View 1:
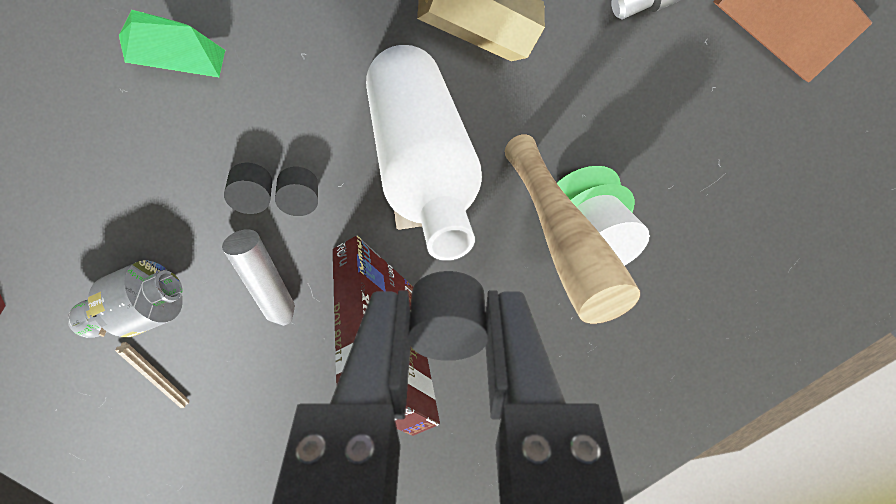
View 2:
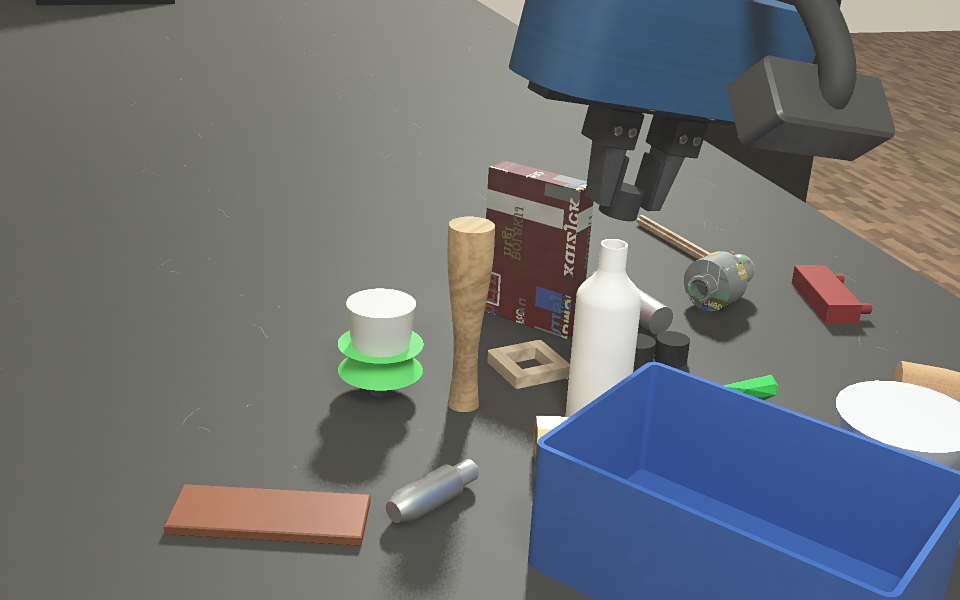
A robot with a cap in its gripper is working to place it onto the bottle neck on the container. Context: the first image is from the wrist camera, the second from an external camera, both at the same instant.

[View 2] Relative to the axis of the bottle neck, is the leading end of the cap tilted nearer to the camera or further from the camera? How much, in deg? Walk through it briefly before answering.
If it were straight, the cap would be seen about 70° from end-on
It's seen about 76° from end-on
Its rear end leans 76 - 70 = 6° further from the camera, so its leading end points nearer to the camera
So: nearer, 6°

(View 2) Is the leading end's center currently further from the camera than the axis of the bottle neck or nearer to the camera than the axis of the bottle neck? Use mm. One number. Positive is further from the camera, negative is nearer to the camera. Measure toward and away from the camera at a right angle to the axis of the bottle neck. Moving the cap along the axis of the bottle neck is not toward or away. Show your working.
View 2: leading end at (617, 214), bottle neck at (614, 243)
View 1: leading end at (448, 294), bottle neck at (451, 244)
Let g be the gap along the axis, d the offset away from view 2's camera, and s the offset to the right in view 2
s ≈ -0.1 mm
In view 2 it looks 13.8 mm out along the axis: 0.93 g + 0.37 d = 13.8
In view 1 it looks -4.5 mm across the axis (right is positive): -0.73 d - 0.68 s = -4.5
Solving: g = 12.3 mm, d = 6.3 mm
So: 6.3

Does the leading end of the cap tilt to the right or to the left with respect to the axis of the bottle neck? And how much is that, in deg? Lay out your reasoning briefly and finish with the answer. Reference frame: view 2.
Leading end at (617, 214)
10 mm back along its center line: (623, 194)
If it were straight, that would be at (619, 194)
The difference has a component of 3.9 px to the right
At about 2.16 px/mm, that's 3.9 / 2.16 = 1.8 mm
Its rear end leans asin(1.8 / 10) = 10° that way, so its leading end points to the left
So: left, 10°

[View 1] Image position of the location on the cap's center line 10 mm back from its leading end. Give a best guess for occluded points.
(448, 327)

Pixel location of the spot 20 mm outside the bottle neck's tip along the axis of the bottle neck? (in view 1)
(469, 304)

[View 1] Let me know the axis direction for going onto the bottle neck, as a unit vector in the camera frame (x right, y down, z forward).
[-0.20, -0.71, 0.67]

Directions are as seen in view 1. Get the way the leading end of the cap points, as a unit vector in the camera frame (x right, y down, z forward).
[0.00, -0.71, 0.70]

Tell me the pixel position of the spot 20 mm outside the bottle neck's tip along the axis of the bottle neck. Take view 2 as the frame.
(618, 203)

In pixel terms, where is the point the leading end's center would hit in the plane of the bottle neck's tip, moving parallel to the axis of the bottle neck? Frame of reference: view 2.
(614, 238)

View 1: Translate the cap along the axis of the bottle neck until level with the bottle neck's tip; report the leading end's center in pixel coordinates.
(438, 259)

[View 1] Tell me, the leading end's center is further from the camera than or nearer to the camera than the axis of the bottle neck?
further

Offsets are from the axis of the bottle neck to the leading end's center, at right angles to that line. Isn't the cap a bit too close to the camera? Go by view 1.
No
